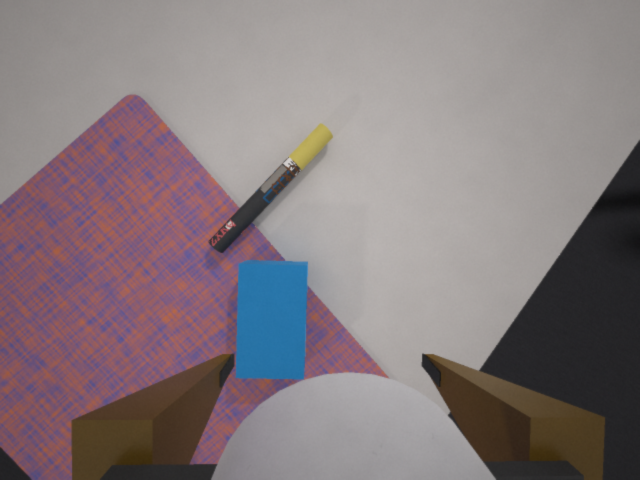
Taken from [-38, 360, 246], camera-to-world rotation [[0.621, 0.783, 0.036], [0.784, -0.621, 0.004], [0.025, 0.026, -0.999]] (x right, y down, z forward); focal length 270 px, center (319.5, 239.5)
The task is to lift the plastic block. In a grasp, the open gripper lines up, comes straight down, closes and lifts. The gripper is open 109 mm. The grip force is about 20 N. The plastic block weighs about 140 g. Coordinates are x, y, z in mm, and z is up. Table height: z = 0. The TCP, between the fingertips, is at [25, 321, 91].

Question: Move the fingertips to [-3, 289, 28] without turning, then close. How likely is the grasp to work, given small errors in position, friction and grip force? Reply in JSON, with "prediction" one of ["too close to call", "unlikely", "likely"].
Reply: {"prediction": "too close to call"}

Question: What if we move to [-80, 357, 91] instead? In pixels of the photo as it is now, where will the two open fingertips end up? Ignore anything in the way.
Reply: [166, 176] and [359, 180]

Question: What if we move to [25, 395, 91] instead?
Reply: [335, 279] and [520, 281]

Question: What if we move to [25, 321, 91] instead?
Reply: [235, 359] and [422, 359]

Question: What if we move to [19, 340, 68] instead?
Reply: [261, 317] and [424, 318]

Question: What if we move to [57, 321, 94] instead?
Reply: [268, 405] and [457, 404]

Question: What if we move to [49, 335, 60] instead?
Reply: [284, 351] and [439, 352]

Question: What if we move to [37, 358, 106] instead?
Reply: [296, 345] and [500, 345]

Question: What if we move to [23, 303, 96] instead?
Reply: [204, 381] and [398, 380]
